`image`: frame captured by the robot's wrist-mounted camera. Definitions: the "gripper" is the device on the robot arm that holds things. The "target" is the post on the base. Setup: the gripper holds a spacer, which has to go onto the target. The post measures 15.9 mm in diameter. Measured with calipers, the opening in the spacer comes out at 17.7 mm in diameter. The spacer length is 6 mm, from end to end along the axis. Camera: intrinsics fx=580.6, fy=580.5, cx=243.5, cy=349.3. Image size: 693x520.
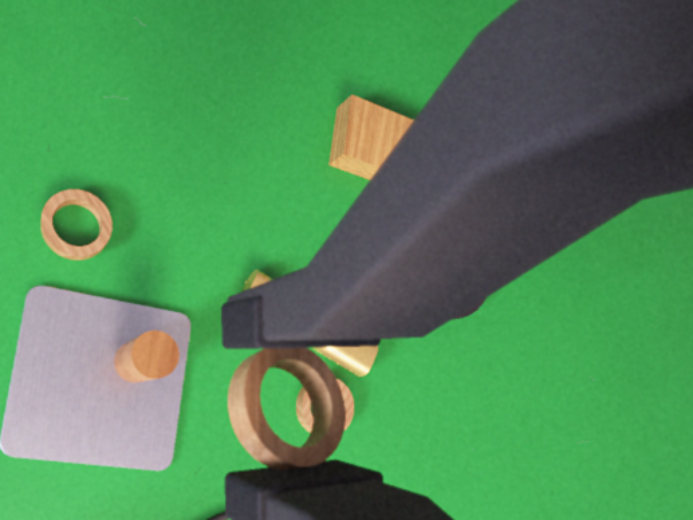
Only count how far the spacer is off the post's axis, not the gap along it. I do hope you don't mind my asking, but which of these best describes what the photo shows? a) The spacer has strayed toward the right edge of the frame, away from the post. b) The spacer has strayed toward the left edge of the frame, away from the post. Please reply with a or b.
a
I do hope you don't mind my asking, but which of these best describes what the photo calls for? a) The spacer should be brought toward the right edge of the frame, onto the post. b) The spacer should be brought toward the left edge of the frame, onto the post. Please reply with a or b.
b
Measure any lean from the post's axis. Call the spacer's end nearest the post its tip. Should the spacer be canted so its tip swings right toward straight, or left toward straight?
Right
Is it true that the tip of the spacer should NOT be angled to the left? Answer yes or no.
yes
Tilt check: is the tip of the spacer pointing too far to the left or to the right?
left
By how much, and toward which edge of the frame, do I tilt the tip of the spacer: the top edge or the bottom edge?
13° toward the top edge
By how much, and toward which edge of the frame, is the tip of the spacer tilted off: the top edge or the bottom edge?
13° toward the bottom edge
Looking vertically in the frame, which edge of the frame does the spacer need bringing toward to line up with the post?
The top edge
